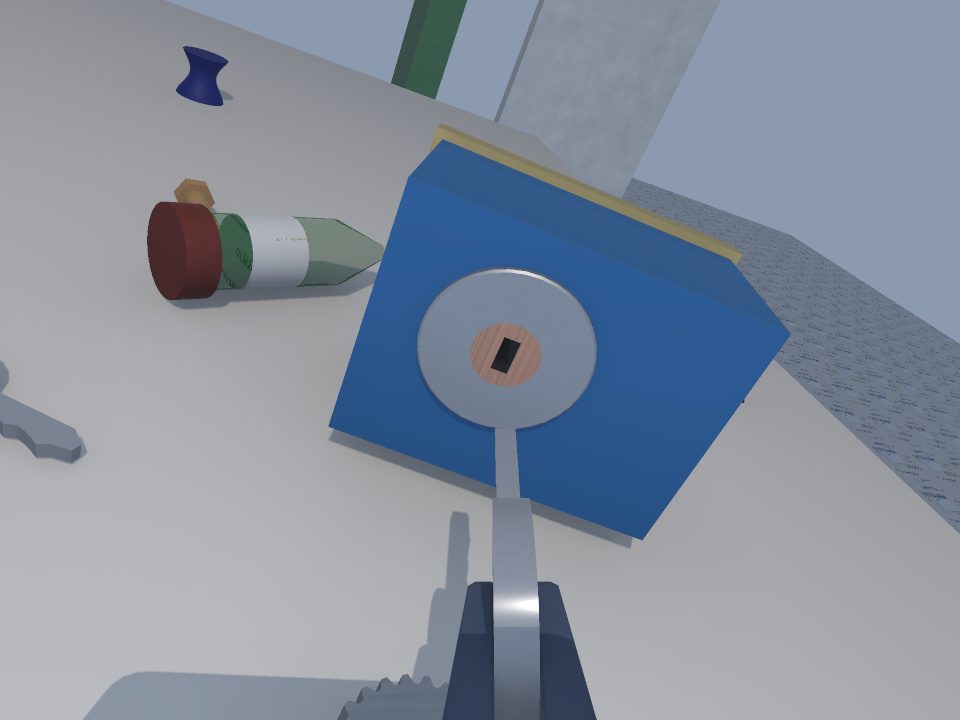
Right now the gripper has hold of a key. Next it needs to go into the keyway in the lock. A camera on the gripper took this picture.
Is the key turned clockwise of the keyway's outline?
No.

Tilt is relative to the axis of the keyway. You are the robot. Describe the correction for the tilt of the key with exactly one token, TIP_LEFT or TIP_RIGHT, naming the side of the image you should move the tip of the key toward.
TIP_RIGHT

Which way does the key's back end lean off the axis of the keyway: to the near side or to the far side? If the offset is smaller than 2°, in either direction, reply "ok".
ok

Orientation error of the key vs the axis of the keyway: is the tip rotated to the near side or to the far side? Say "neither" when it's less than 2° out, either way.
neither

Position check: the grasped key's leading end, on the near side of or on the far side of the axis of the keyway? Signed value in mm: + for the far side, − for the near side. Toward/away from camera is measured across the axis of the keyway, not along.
1

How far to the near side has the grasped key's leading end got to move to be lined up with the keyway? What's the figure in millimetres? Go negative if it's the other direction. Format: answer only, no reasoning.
1
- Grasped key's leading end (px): (504, 433)
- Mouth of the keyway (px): (505, 355)
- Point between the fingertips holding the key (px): (512, 603)
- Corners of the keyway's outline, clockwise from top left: (504, 336), (521, 343), (506, 373), (490, 367)
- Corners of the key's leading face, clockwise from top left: (494, 428), (514, 427), (514, 438), (494, 438)
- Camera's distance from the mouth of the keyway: 10.5 cm
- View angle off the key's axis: 37°
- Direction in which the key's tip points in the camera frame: [0.01, -0.50, 0.87]
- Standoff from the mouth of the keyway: 22 mm
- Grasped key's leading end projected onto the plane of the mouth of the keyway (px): (511, 359)
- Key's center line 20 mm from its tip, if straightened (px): (495, 536)
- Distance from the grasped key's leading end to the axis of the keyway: 1 mm
